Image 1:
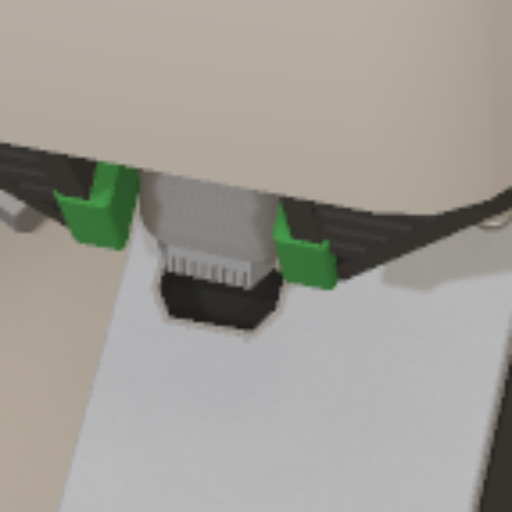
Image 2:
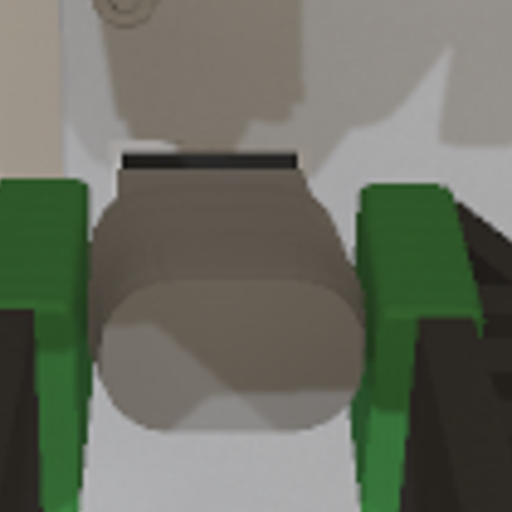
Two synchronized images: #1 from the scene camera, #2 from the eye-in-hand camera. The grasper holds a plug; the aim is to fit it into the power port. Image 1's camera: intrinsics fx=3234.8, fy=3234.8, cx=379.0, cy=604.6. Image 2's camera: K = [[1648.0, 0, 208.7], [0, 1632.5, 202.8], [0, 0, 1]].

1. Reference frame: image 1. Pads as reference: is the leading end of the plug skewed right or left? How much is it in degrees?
Left, 3 degrees
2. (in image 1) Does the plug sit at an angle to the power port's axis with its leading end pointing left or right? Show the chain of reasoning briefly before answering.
Leading end at x=217, y=249
10 mm back along its center line: x=218, y=206
If it were straight, that would be at x=214, y=205
The difference has a component of 4.3 px right
At about 8.42 px/mm, that's 4.3 / 8.42 = 0.5 mm
Its tail end leans asin(0.5 / 10) = 3° that way, so its leading end points left
Final answer: Left
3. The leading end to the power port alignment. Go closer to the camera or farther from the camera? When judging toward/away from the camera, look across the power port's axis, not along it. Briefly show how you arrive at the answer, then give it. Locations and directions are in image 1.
Image 1: leading end at x=217, y=249, power port at x=218, y=292
Image 2: leading end at x=209, y=222, power port at x=209, y=203
Let g be the gap along the axis, d the offset away from image 1's camera, and s the offset to the right in image 1
s ≈ 0.3 mm
In image 1 it looks 5.2 mm out along the axis: 0.51 g + 0.86 d = 5.2
In image 2 it looks 1.5 mm out along the axis: 0.29 g - 0.92 d - 0.27 s = 1.5
Solving: g = 8.5 mm, d = 1.0 mm
Final answer: Closer
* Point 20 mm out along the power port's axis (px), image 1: x=211, y=206
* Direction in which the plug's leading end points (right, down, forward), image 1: [-0.06, 0.41, 0.91]
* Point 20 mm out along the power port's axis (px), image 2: x=209, y=282
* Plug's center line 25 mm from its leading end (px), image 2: x=229, y=337
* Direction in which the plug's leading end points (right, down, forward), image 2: [-0.05, -0.29, 0.95]
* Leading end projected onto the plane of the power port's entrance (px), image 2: x=209, y=192
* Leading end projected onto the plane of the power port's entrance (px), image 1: x=220, y=285
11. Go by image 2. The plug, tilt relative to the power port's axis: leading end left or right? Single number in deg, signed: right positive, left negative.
-3
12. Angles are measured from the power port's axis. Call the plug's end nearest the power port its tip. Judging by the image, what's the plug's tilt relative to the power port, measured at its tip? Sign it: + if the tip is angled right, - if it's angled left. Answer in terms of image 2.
-3°
